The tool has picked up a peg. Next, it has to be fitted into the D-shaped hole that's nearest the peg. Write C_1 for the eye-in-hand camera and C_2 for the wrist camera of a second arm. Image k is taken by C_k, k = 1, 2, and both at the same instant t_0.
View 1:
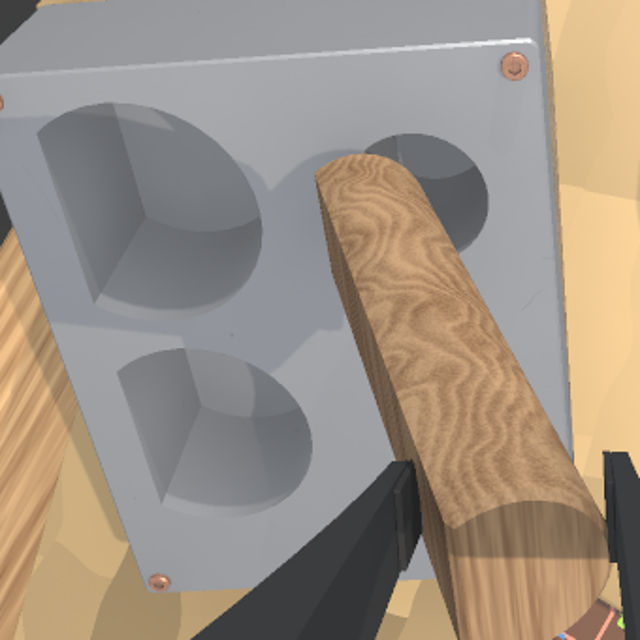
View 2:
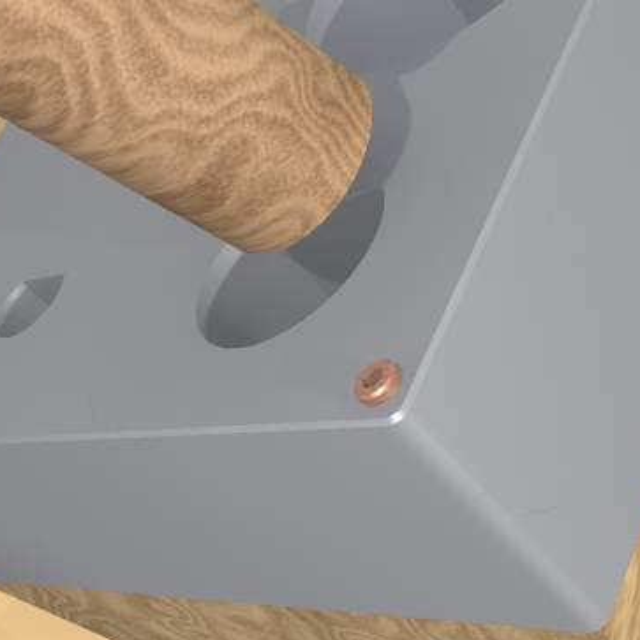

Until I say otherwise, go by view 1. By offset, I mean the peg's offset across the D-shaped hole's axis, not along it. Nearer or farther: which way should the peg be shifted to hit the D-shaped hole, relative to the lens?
Nearer
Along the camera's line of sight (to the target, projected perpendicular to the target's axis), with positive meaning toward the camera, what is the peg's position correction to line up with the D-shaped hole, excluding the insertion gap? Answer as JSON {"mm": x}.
{"mm": 3.5}
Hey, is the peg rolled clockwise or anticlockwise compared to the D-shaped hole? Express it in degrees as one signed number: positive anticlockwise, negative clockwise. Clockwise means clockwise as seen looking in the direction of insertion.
-1
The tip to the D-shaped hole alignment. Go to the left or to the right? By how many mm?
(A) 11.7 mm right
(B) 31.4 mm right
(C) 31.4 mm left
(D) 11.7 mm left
A
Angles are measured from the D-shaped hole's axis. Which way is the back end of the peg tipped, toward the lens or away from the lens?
Toward the lens
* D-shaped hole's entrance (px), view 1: x=416, y=200
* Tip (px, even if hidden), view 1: x=360, y=215
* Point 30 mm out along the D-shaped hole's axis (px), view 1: x=404, y=264
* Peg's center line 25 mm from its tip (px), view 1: x=380, y=262
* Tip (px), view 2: x=294, y=158
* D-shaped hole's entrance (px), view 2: x=286, y=255
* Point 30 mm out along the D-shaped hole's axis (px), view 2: x=151, y=110
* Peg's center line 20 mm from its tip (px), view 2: x=195, y=95
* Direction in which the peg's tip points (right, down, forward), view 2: [0.71, 0.29, 0.64]
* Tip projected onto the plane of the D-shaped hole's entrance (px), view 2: x=322, y=190
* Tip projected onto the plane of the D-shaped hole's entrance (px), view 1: x=364, y=201
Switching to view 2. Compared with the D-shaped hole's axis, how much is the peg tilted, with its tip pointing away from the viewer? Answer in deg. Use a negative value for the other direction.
12
